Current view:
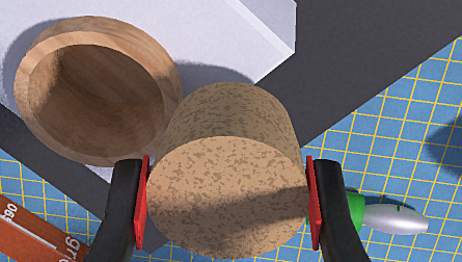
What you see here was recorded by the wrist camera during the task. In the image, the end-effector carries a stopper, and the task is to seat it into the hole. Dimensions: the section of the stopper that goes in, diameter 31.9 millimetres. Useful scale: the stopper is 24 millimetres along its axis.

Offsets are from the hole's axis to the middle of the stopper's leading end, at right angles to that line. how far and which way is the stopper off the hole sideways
31.9 mm right

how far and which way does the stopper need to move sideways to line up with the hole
31.9 mm left

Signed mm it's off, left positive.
-31.9 mm

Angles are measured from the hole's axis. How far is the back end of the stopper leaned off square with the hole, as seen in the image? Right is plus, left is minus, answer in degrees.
3°

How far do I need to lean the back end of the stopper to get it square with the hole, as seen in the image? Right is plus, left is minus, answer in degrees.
-3°

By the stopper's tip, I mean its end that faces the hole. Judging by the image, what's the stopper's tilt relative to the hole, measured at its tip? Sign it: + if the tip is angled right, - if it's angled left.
-3°
